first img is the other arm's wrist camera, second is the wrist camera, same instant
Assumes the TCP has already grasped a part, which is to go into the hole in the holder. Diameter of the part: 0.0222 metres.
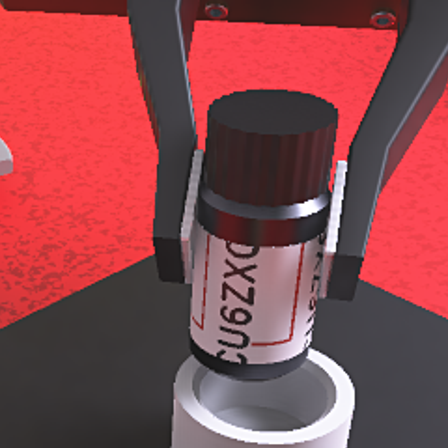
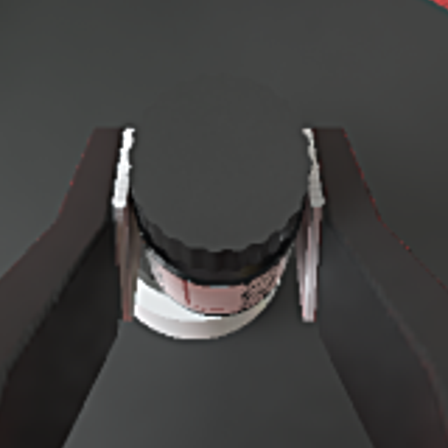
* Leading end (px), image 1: (247, 355)
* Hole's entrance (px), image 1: (263, 387)
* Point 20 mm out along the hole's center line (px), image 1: (275, 295)
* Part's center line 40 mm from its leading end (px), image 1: (268, 153)
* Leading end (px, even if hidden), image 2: (217, 247)
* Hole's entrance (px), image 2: (194, 218)
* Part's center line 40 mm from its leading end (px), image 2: (219, 176)
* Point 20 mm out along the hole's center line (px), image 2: (191, 180)
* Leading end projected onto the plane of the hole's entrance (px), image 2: (217, 251)
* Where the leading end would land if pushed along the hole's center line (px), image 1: (246, 367)

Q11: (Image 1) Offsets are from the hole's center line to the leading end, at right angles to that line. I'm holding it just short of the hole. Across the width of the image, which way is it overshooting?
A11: To the left.

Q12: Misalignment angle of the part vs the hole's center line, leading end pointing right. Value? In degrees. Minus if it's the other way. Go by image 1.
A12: 0.3

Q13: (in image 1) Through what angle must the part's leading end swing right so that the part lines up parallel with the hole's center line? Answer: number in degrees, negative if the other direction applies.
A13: -0.3

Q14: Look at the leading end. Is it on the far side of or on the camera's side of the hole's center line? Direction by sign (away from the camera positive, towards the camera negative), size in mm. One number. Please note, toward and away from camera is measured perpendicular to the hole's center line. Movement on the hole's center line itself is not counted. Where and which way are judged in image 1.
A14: 6

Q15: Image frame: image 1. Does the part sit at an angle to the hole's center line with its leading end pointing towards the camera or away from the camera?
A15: Towards

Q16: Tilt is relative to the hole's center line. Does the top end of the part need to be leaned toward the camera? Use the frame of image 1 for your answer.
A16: Yes
